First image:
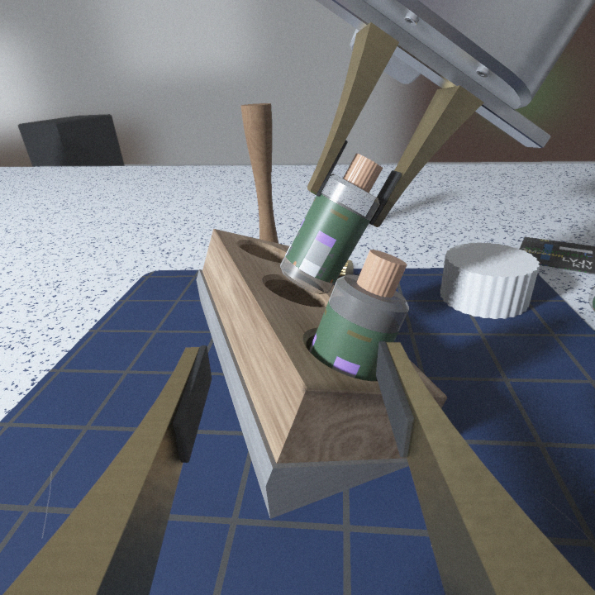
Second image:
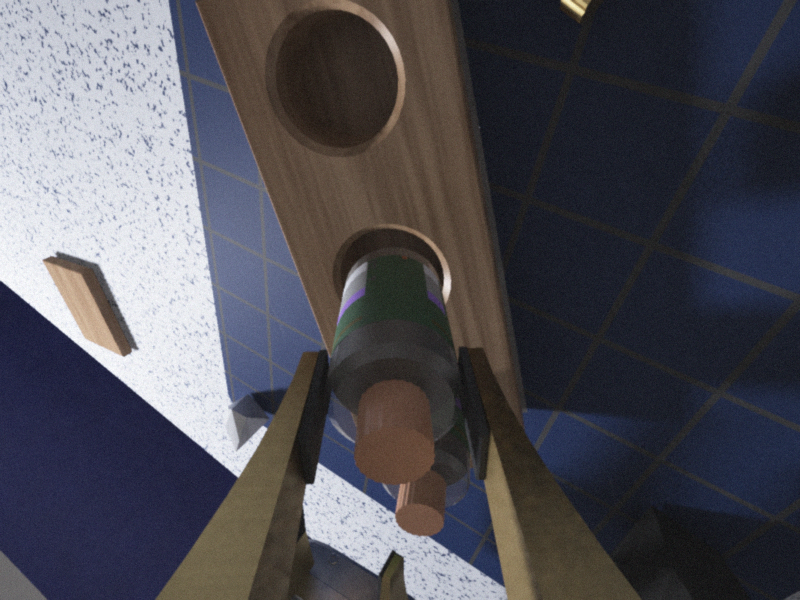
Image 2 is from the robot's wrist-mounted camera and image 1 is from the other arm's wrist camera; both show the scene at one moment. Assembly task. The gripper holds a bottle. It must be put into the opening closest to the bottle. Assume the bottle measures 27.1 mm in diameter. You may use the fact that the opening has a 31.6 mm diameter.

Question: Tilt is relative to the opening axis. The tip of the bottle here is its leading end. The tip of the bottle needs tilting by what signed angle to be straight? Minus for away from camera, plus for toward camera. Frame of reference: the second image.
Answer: +3°

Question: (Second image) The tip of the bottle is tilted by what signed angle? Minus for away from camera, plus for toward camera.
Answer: -3°

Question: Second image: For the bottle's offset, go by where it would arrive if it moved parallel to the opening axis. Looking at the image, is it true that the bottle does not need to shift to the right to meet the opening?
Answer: Yes

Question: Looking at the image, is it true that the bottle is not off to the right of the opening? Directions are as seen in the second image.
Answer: No

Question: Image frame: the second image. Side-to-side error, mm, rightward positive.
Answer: 1.4 mm

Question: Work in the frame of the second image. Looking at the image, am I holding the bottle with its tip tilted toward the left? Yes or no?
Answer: Yes

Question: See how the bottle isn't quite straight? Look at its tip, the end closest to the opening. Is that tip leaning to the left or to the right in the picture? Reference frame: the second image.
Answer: Left
